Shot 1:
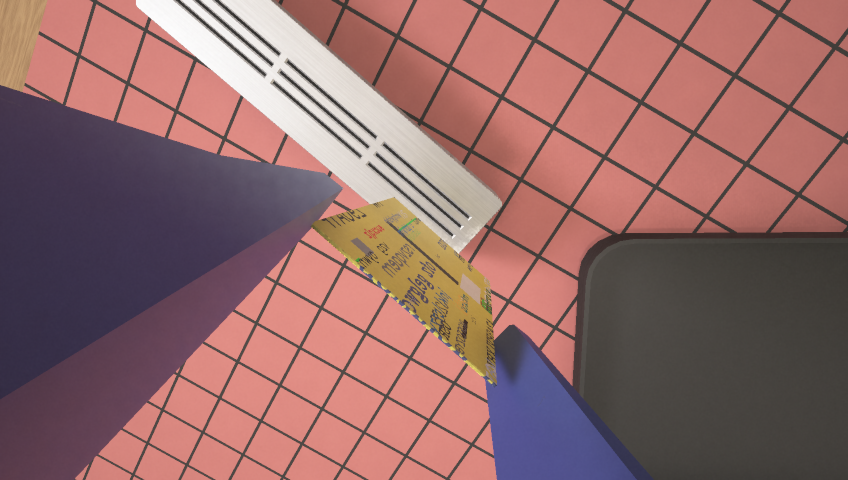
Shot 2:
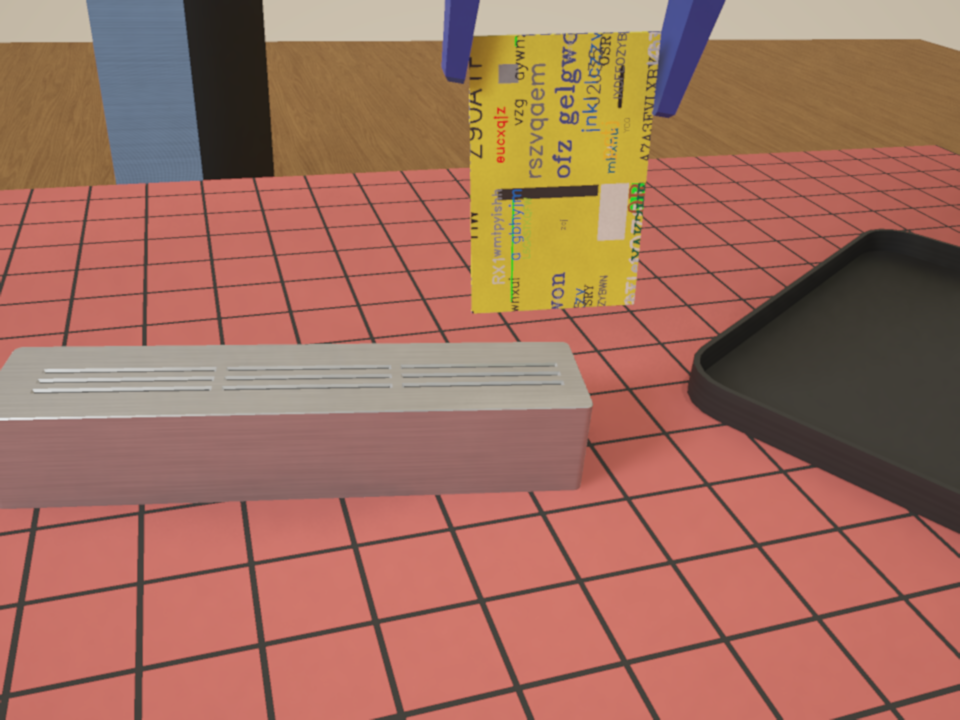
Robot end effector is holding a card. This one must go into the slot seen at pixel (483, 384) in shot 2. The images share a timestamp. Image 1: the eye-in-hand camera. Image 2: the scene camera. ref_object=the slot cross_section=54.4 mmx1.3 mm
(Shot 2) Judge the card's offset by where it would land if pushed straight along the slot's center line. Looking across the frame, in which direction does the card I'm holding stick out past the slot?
To the right.

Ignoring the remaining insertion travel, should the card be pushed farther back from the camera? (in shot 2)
No.

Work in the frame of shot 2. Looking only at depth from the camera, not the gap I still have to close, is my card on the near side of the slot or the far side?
It's on the far side.

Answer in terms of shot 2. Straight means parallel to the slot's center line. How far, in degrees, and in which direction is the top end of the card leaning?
3.5° to the left
